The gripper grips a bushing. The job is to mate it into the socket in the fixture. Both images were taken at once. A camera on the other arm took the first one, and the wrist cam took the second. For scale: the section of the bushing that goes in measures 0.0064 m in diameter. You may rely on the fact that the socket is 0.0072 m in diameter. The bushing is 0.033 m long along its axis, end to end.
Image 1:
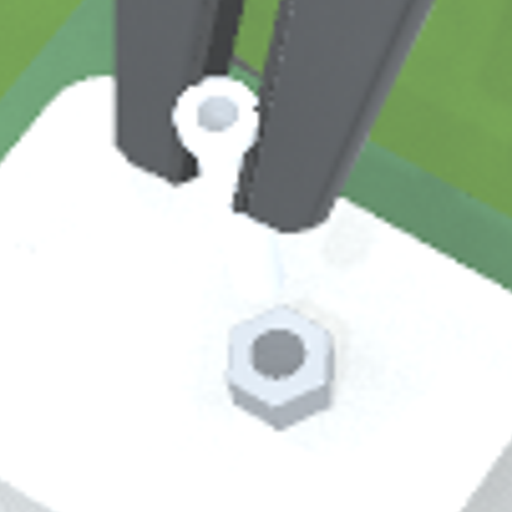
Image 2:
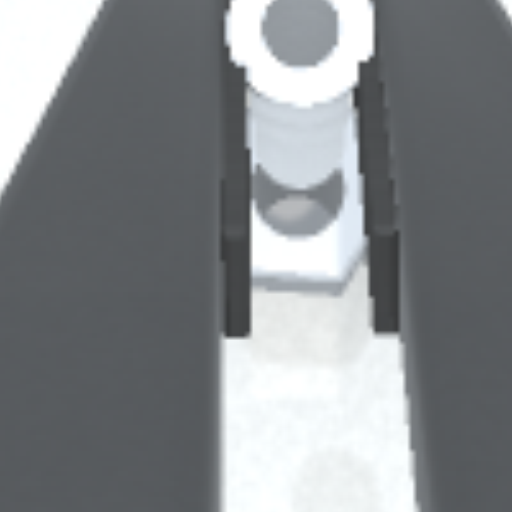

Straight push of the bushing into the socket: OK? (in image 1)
Yes. It's lined up and straight, so guide it straight in.
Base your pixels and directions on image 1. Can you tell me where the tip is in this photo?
[258, 277]
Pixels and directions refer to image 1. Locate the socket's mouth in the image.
[277, 353]
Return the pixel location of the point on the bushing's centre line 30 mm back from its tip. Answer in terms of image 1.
[220, 130]
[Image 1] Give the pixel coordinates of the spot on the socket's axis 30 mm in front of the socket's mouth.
[246, 227]
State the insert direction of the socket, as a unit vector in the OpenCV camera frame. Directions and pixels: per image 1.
[0.02, 0.31, 0.95]
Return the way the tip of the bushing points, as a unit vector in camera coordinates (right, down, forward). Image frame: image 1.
[0.02, 0.31, 0.95]
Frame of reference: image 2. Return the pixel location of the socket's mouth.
[297, 188]
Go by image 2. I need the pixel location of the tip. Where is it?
[299, 140]
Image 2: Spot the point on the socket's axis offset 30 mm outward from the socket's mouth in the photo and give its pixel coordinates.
[297, 104]
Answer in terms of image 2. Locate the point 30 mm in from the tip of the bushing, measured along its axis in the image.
[300, 39]
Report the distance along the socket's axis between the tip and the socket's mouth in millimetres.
18.6 mm
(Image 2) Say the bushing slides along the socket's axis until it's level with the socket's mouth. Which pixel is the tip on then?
[299, 189]
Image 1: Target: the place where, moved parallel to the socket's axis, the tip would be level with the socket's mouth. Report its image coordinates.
[277, 353]
